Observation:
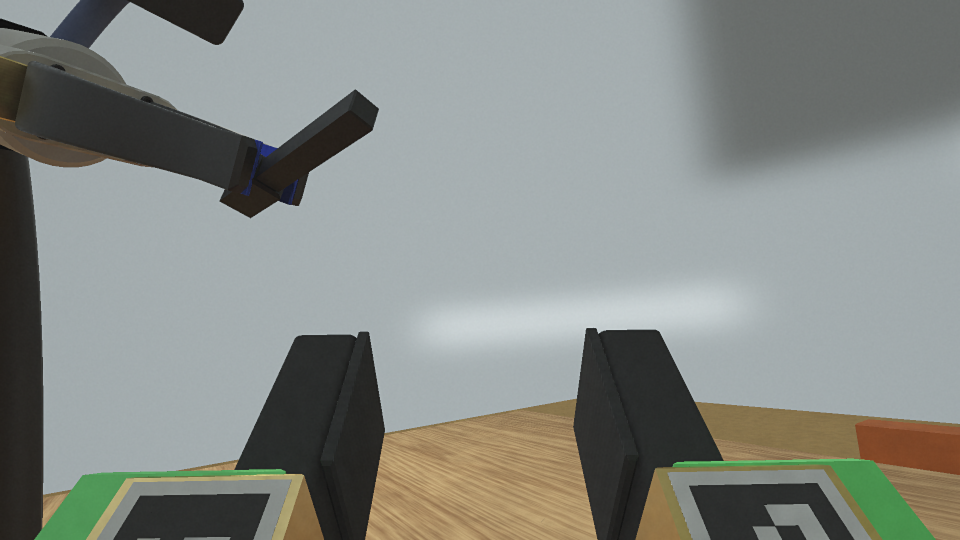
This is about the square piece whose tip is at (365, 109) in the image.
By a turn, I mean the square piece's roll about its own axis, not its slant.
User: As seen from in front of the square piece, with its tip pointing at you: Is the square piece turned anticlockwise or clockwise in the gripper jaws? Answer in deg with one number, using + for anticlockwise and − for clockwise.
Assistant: -26
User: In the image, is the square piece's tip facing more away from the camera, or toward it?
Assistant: toward
